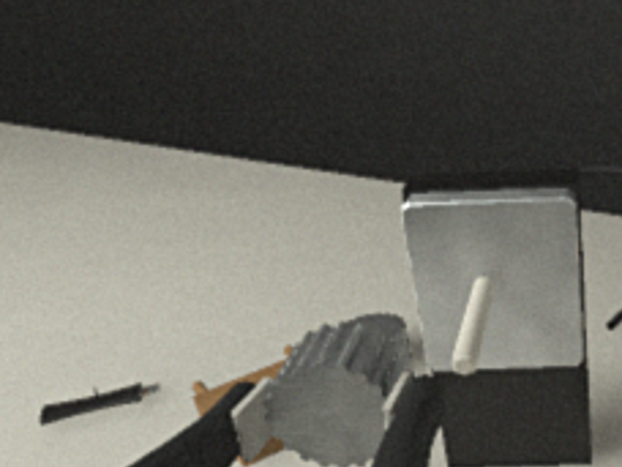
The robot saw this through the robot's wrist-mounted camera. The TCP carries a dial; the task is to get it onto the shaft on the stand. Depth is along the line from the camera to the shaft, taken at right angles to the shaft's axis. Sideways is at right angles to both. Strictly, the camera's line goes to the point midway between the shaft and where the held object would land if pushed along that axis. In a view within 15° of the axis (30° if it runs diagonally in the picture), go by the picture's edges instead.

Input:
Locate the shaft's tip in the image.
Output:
[463, 366]

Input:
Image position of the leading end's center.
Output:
[353, 373]

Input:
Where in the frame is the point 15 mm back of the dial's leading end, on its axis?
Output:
[335, 410]

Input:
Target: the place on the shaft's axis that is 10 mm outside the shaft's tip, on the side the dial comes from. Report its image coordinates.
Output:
[457, 389]

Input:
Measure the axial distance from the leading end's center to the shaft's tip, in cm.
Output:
0.10 cm

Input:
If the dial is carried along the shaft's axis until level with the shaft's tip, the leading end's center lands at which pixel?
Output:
[354, 371]

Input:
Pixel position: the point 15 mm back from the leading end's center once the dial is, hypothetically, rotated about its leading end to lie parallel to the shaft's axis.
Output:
[335, 408]

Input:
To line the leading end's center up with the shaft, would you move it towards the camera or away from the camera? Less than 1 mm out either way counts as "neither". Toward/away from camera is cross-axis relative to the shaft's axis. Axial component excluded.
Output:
towards

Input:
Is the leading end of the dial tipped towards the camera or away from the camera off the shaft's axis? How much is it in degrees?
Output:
towards, 2 degrees

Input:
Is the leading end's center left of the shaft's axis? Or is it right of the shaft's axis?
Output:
left

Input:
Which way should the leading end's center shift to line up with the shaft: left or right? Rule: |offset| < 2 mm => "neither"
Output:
right

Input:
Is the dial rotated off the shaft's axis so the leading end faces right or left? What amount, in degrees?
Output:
left, 1 degree

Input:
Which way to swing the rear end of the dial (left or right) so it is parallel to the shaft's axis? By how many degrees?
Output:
left, 1 degree

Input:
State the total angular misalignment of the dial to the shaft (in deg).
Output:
2 degrees
